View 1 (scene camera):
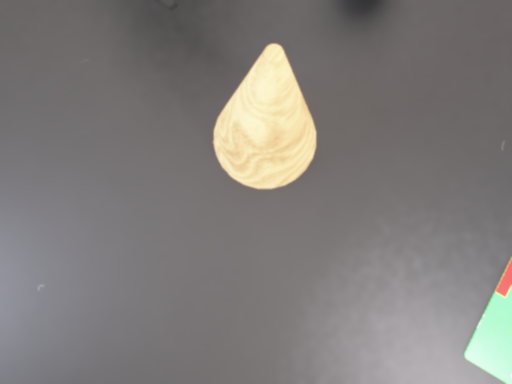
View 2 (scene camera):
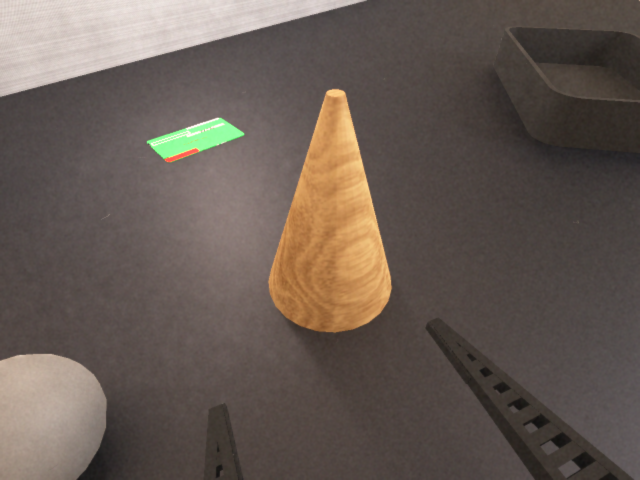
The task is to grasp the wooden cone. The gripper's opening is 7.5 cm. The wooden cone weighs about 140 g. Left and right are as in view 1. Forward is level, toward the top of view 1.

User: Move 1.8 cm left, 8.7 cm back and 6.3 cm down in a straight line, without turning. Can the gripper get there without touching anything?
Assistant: No.
